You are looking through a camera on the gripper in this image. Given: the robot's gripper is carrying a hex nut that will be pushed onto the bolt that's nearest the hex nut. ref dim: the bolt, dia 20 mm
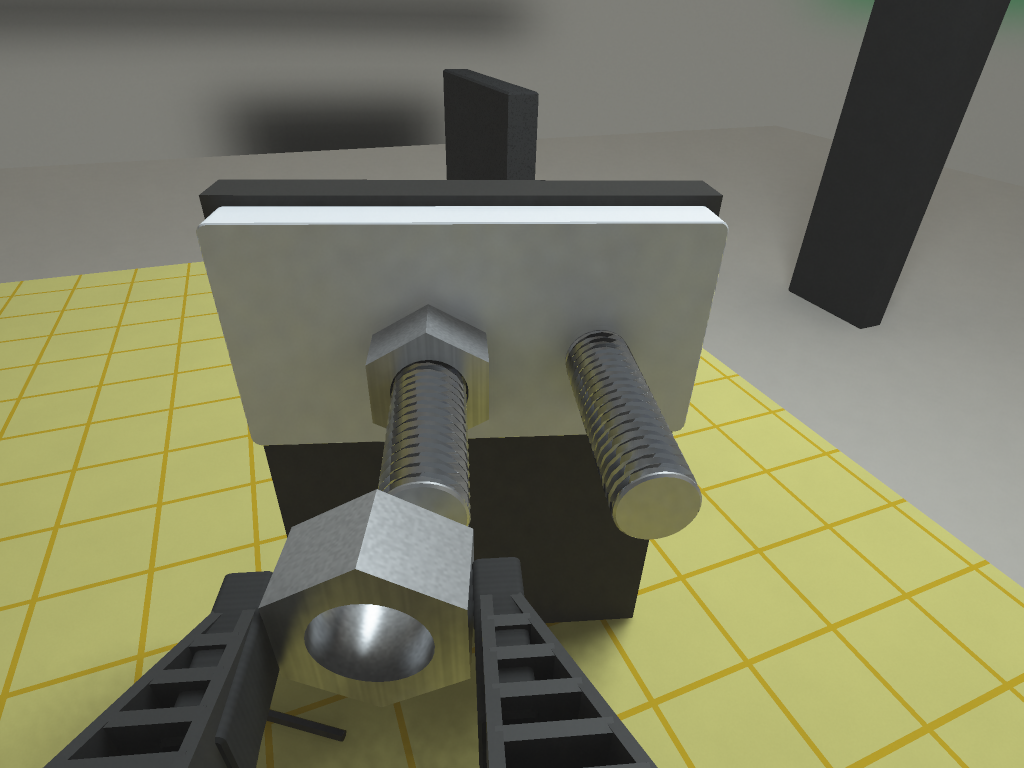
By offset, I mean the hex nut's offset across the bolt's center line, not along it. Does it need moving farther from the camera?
Yes.
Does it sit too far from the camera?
No.
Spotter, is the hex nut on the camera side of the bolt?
Yes
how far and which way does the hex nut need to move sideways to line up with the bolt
6.0 mm right
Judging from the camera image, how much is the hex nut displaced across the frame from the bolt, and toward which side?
6.0 mm toward the left
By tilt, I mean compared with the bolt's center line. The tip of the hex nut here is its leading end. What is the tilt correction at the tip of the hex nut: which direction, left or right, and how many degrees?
Left, 5°
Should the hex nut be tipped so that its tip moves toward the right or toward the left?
Its tip should move toward the left.
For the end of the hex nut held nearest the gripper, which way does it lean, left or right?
left
